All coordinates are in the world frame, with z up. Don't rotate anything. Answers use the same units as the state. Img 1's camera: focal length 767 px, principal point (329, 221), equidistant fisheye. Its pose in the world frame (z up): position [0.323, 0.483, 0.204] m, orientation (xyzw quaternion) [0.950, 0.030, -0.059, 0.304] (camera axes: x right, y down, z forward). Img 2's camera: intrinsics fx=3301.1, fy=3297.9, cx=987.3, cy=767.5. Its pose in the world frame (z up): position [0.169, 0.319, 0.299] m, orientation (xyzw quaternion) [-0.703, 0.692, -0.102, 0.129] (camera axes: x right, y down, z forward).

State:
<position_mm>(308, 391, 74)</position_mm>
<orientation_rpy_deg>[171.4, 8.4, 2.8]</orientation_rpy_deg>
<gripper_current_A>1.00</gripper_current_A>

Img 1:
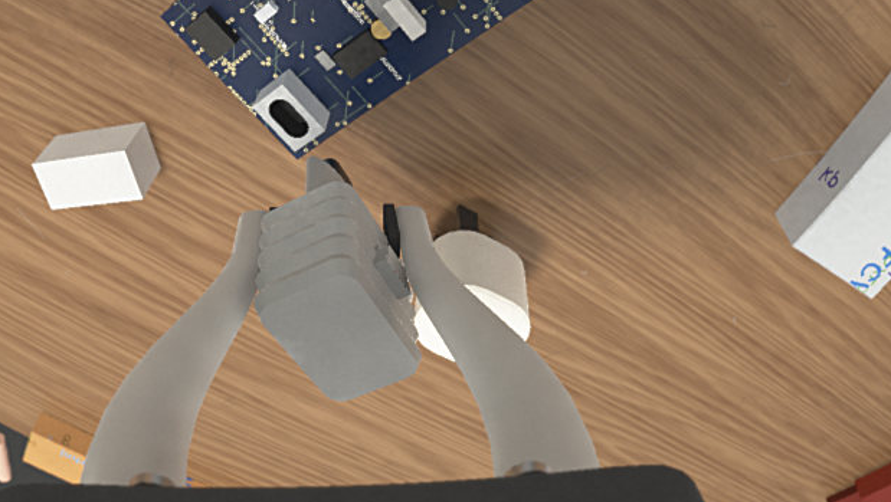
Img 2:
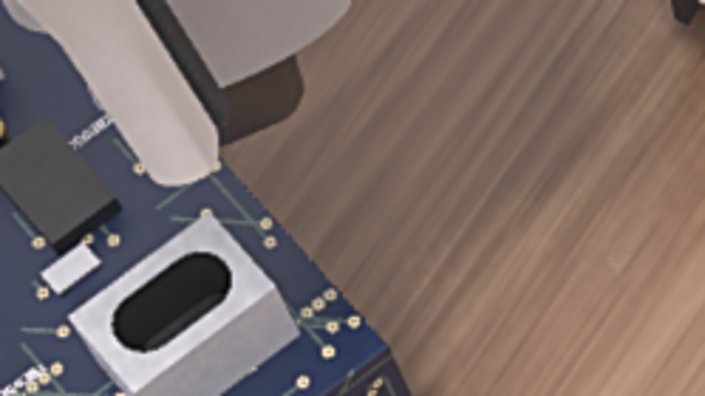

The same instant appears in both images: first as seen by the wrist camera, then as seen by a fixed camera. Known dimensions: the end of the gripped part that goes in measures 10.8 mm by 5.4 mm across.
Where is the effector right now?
(308, 391, 74)
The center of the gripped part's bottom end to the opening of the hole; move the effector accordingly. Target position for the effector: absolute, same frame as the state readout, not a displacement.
(296, 399, 64)
